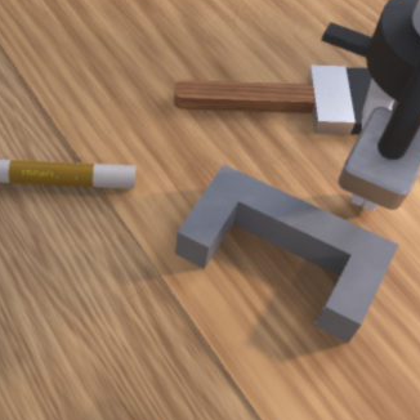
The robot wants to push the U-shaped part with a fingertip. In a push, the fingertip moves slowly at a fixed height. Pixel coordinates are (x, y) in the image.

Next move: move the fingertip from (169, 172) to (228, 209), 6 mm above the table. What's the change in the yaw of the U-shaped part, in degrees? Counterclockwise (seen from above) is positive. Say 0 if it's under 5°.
0

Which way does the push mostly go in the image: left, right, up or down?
right
